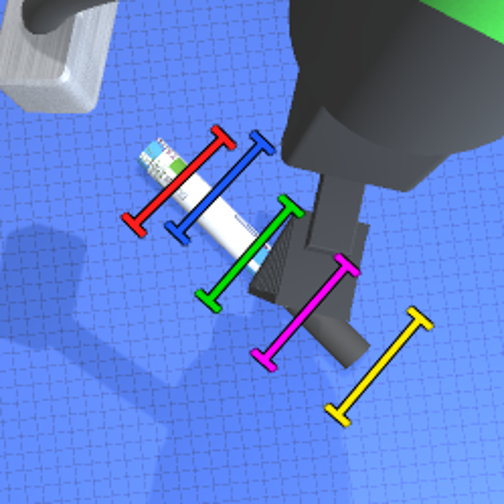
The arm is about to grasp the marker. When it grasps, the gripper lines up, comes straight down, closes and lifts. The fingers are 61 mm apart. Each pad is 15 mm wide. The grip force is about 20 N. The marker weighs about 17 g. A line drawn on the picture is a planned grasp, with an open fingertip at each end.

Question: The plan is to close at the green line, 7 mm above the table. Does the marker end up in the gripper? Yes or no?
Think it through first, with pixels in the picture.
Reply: Open fingertips: (208, 301) and (291, 206)
Way in: clear.
The fingers overlap it by 9 mm from their tips.
Width at the pads: 16 mm
Once gripped, the pads press on it head-on.
Weight: about 17 g
Center of mass: (253, 252), 1 mm horizontally from the middle of where it's gripped
The pads can hold that.
Answer: Yes
